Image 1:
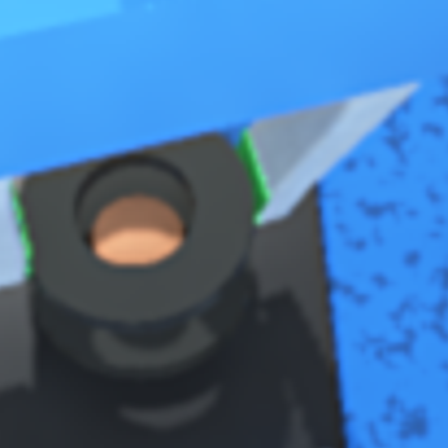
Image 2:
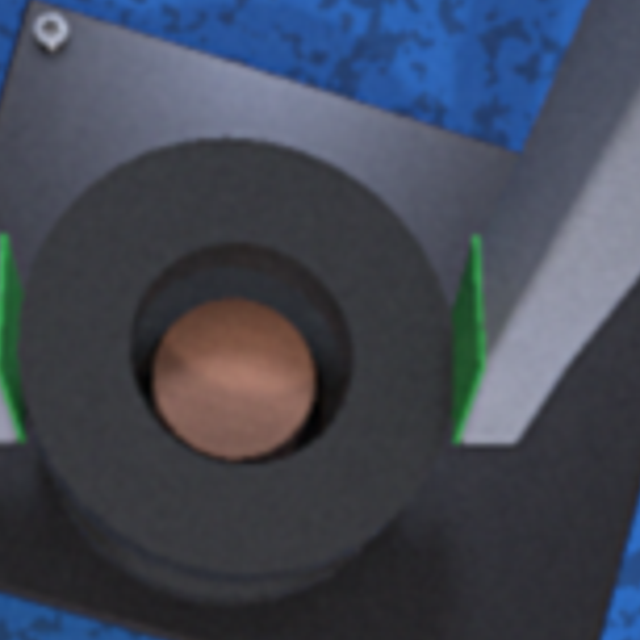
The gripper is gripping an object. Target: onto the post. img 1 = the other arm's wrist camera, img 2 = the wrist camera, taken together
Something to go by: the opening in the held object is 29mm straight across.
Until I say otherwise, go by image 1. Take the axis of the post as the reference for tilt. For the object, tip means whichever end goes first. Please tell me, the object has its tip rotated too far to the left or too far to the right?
Too far to the right.
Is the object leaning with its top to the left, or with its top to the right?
Top to the left
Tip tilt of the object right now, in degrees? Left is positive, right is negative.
-4°
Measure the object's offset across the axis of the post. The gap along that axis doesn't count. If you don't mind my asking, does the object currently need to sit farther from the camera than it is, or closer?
closer
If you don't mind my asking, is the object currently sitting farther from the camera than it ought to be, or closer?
farther
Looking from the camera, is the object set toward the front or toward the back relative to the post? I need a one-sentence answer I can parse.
It is set toward the back.
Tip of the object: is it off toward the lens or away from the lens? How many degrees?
Away from the lens, 2°
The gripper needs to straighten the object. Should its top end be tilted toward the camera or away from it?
away
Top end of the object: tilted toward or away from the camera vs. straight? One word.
toward
